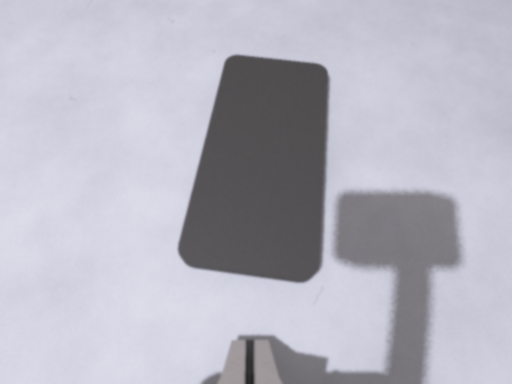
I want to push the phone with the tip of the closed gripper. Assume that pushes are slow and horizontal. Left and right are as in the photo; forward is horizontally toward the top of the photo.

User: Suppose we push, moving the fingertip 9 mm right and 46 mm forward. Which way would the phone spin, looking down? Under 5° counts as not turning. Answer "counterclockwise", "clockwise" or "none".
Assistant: none

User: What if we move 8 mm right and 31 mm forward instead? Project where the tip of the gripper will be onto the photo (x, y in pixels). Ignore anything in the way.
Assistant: (267, 270)
